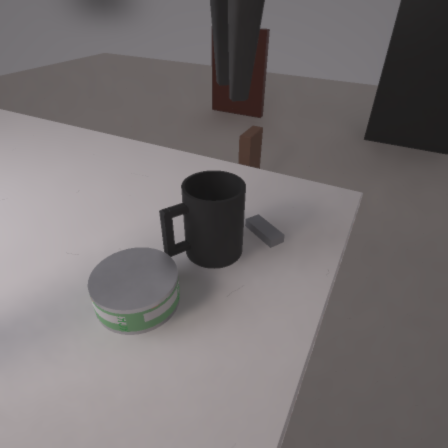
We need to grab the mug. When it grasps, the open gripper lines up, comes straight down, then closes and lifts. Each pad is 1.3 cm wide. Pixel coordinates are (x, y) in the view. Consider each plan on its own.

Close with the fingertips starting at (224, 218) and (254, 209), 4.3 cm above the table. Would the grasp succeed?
Yes

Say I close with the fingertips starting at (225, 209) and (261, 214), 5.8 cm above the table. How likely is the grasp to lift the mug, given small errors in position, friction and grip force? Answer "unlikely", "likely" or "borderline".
likely

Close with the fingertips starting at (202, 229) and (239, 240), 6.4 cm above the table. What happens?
The fingers miss it, and close on air.

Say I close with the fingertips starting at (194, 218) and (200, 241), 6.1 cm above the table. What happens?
A finger hits the mug on the way in.

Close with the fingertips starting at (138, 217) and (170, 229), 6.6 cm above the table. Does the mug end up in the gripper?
No.

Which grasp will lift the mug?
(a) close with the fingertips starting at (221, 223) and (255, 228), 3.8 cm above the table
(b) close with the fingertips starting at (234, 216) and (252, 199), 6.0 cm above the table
(a)
